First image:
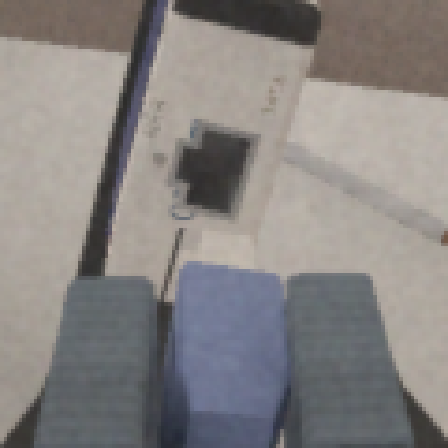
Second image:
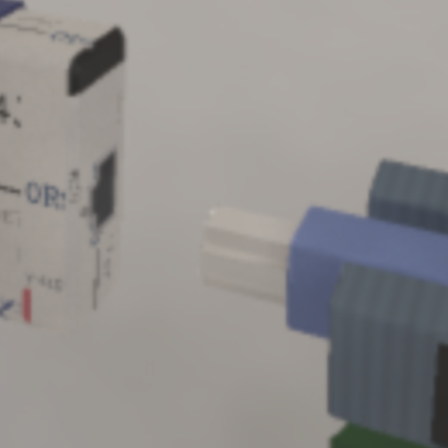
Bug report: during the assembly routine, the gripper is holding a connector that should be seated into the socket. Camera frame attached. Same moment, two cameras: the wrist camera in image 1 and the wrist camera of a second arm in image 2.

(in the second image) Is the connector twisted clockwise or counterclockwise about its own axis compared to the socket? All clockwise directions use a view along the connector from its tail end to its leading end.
Counterclockwise
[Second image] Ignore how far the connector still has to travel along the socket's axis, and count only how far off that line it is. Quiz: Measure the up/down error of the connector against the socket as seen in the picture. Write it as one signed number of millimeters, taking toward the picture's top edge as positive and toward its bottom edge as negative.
-4.7 mm
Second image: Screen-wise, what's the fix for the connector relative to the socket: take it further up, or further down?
Take it further up on the screen.
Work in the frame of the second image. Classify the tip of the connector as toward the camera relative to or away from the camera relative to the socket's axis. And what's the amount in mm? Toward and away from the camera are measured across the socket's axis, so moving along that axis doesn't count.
5.0 mm away
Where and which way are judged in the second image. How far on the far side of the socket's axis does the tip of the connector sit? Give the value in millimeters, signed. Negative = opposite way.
+5.0
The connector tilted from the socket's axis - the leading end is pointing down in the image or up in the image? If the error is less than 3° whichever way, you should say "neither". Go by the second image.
neither
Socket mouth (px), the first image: (217, 172)
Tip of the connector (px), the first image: (220, 271)
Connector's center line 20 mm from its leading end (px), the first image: (221, 346)
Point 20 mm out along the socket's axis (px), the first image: (218, 229)
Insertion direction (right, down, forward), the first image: [0.00, -0.33, 0.95]
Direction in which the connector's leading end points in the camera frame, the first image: [0.00, -0.33, 0.95]
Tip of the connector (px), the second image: (210, 244)
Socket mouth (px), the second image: (105, 189)
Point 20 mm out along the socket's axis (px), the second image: (216, 215)
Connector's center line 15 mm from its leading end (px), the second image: (297, 265)
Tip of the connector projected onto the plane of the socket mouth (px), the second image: (109, 219)
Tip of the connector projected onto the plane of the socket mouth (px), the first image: (219, 215)
